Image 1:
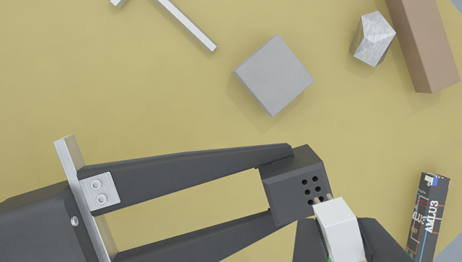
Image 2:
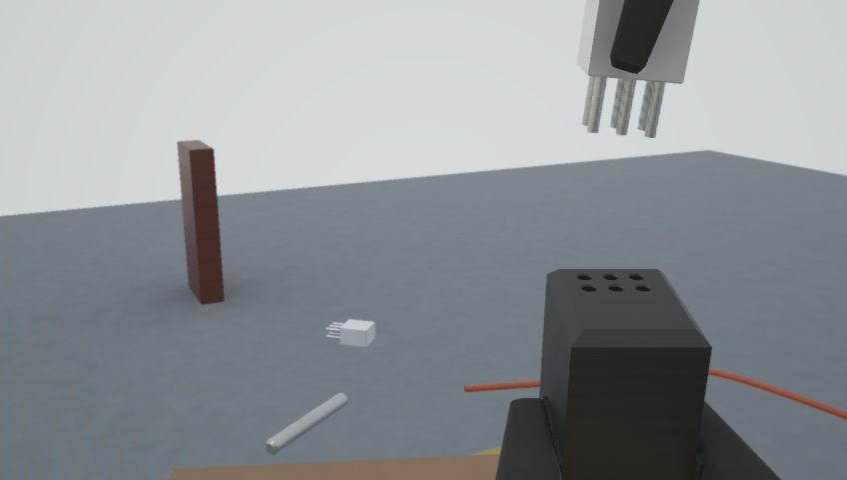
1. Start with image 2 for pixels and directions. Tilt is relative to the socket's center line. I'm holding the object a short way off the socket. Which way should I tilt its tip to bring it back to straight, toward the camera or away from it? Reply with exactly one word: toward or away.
away

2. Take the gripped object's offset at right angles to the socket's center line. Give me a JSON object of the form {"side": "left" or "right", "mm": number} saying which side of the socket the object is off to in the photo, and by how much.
{"side": "left", "mm": 2}

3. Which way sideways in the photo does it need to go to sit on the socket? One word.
right

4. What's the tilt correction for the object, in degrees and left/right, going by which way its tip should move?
5° right

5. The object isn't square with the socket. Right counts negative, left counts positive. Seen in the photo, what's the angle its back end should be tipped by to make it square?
5°
